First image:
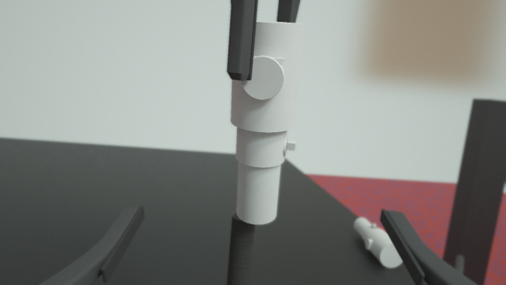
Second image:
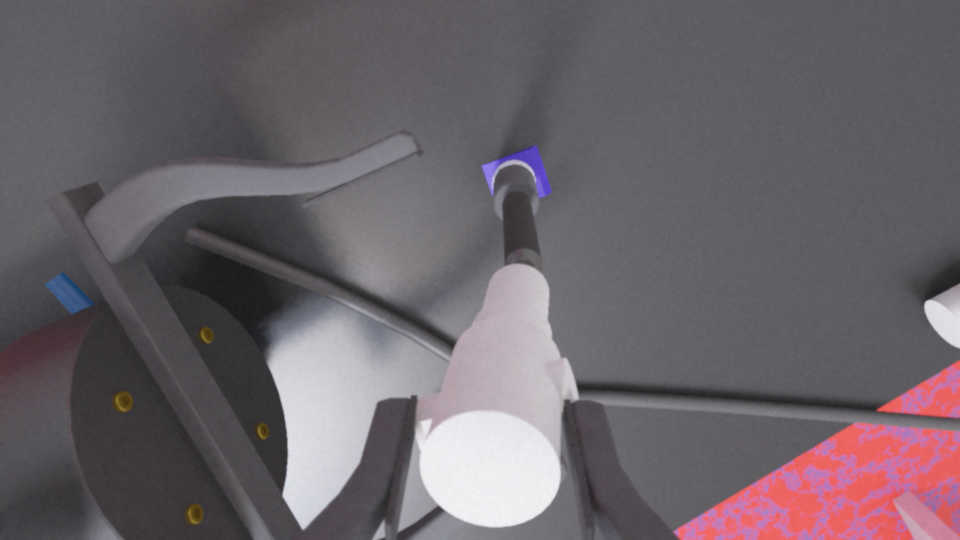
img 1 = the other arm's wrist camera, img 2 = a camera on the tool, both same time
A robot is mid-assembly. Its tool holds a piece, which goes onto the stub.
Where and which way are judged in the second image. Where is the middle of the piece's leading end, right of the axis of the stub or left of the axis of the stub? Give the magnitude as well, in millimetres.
Left, 2 mm

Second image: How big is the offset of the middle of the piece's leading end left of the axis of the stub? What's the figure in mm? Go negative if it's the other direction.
2

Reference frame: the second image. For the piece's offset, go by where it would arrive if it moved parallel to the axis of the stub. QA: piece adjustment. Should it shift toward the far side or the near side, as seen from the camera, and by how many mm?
Near side, 5 mm

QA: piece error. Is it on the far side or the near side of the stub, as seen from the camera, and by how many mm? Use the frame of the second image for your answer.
Far side, 5 mm

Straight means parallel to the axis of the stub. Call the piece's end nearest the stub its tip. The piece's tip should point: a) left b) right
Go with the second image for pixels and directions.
a
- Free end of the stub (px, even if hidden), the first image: (244, 210)
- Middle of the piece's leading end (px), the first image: (256, 213)
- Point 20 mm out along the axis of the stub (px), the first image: (249, 160)
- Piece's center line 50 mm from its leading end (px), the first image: (265, 77)
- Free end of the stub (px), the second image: (524, 269)
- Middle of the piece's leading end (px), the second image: (518, 291)
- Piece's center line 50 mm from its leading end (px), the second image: (499, 409)
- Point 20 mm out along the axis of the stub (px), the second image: (528, 304)
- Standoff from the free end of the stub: 1 mm
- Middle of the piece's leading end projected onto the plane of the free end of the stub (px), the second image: (518, 290)
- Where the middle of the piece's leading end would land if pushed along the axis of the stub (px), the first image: (256, 215)

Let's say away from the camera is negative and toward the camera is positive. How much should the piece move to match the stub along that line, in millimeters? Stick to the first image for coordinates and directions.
-3 mm

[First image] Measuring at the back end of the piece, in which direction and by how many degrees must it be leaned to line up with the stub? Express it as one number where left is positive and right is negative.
-2°

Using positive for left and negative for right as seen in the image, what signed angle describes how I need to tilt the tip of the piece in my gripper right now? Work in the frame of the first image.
2°
